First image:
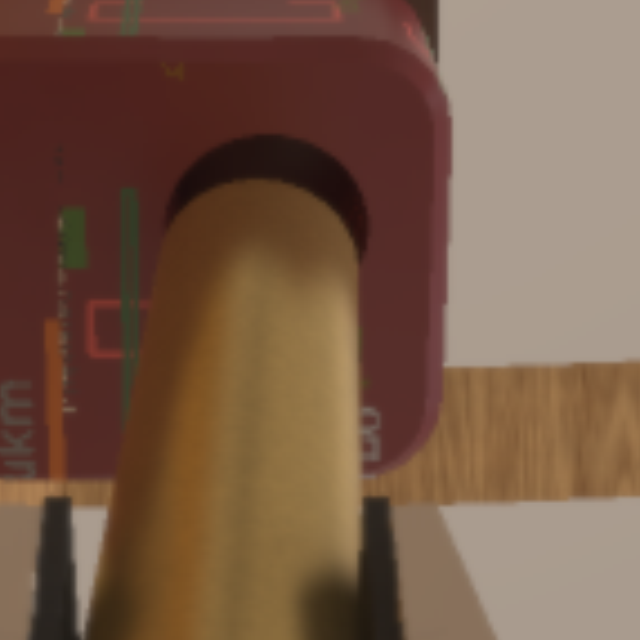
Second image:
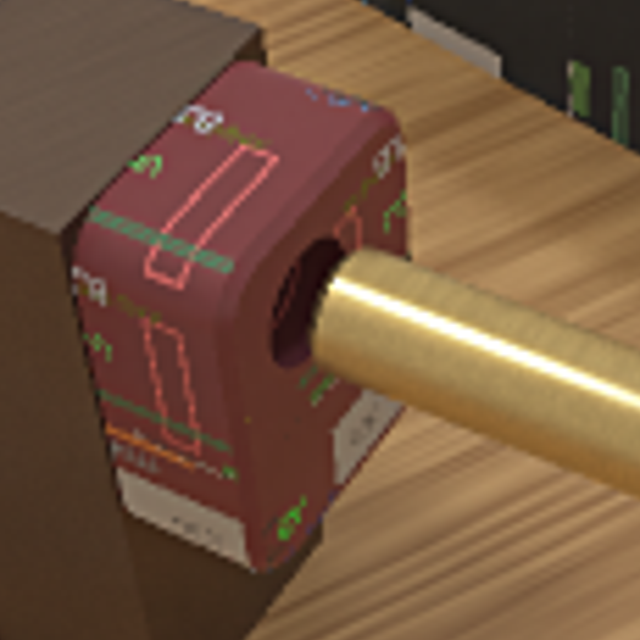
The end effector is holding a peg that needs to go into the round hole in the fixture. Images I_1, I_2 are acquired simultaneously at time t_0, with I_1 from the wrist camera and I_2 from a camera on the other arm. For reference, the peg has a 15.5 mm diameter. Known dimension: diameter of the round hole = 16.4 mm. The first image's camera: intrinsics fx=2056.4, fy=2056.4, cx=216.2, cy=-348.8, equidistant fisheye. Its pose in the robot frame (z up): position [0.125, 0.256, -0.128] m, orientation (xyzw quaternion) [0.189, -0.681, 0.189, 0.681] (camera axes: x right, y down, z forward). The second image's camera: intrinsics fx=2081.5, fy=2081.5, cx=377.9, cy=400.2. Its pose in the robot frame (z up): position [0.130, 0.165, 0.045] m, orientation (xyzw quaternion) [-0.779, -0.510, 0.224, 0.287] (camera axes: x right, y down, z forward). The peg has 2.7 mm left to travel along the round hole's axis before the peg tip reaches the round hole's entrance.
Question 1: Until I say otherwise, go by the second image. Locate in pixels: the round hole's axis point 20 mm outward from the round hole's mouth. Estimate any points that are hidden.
(458, 361)
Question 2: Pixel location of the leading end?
(336, 305)
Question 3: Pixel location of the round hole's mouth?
(308, 302)
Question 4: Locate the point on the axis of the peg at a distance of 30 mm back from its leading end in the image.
(571, 397)
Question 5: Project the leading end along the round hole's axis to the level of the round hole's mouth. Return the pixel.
(316, 297)
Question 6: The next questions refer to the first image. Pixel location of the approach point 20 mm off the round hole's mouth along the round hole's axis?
(272, 334)
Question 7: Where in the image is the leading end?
(258, 262)
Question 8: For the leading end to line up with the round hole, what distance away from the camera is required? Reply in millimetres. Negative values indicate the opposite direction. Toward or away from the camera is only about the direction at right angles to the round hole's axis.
-1.6
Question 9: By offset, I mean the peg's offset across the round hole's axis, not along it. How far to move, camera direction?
1.6 mm toward the camera.
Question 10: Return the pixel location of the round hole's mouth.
(266, 230)
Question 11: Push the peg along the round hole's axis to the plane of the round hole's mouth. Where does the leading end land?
(257, 249)
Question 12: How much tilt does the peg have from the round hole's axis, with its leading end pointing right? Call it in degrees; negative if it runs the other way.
+3
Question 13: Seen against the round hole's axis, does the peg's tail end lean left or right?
Left
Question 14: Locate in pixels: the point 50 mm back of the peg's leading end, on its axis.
(224, 627)
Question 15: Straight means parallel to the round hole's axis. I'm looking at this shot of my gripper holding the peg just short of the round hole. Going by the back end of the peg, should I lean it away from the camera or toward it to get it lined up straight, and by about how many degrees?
Toward the camera, 2°
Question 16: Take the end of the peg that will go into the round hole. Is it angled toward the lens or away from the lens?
Toward the lens
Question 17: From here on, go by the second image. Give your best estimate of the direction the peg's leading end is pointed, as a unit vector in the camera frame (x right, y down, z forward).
[-0.88, -0.36, 0.32]
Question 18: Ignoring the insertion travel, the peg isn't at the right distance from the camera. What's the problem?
It's too far from the camera.
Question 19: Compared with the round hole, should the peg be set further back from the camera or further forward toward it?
Further forward
